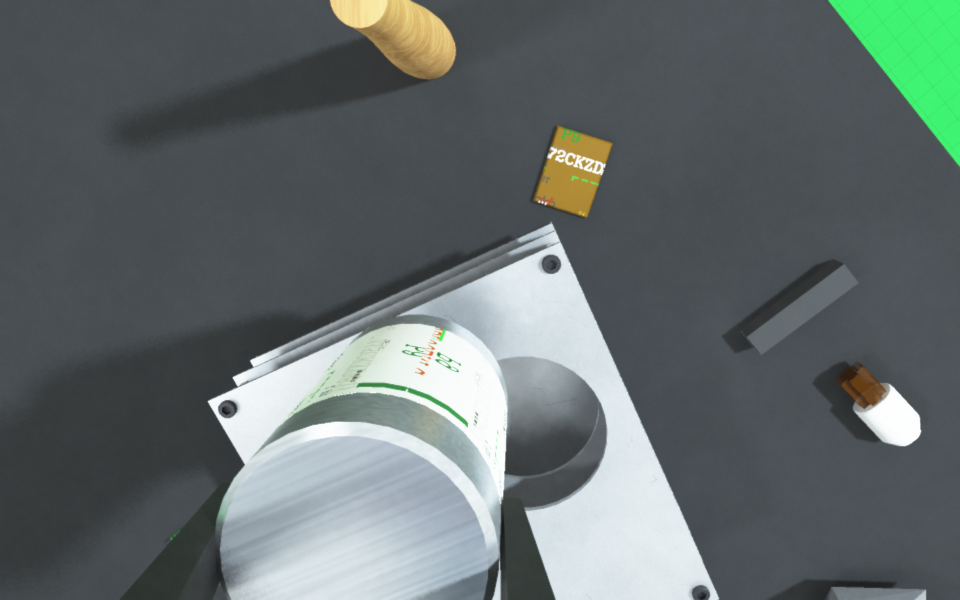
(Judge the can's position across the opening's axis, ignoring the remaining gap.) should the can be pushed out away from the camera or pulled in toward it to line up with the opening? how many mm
pushed out away from the camera, 22 mm
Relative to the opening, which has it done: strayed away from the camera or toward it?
toward
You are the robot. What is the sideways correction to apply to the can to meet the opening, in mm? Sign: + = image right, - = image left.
+37 mm
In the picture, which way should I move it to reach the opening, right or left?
right
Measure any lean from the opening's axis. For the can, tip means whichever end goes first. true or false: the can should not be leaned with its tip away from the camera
true
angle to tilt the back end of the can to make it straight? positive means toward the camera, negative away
-2.3°
